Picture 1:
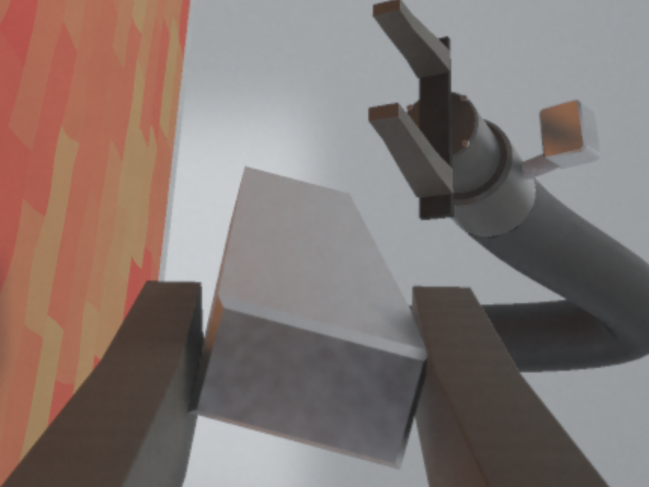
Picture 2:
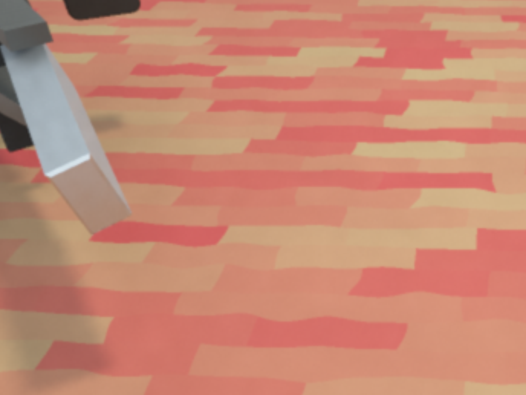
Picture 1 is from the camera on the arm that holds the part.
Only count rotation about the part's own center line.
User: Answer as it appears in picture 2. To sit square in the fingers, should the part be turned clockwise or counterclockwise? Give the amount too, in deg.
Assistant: 15° clockwise
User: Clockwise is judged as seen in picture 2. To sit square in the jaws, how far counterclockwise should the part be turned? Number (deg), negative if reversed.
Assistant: -15
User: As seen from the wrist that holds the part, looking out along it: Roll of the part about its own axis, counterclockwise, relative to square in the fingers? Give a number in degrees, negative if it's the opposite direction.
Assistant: -15
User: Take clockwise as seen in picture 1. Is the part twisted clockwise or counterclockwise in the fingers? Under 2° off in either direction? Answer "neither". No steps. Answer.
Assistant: Clockwise
